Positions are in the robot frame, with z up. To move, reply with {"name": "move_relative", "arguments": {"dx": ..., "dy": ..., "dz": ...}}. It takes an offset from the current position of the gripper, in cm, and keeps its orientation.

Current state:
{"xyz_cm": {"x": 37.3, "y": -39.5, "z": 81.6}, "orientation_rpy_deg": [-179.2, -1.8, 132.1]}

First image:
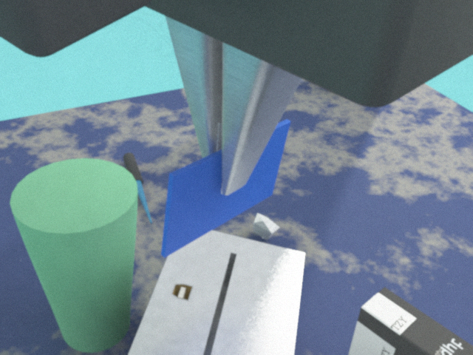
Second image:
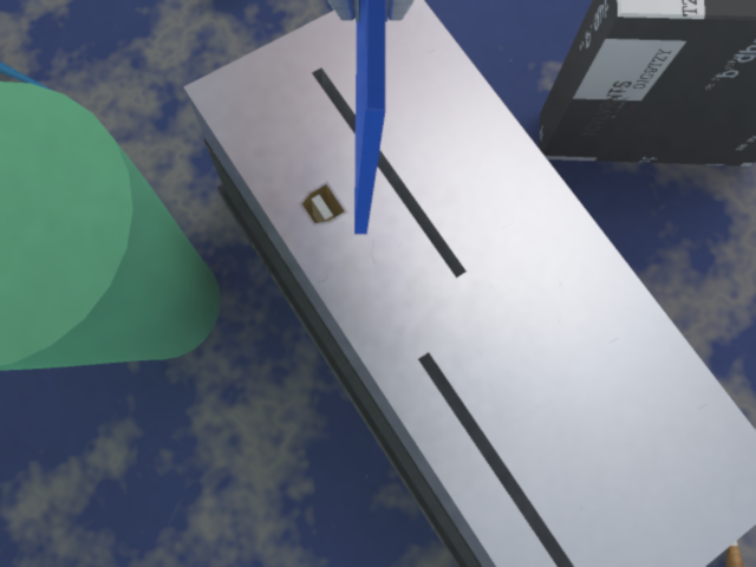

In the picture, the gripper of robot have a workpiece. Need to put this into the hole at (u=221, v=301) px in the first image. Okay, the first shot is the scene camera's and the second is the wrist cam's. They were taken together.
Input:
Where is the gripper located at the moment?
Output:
{"x": 37.3, "y": -39.5, "z": 81.6}
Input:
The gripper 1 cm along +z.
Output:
{"name": "move_relative", "arguments": {"dx": 0.0, "dy": 0.0, "dz": 1.0}}
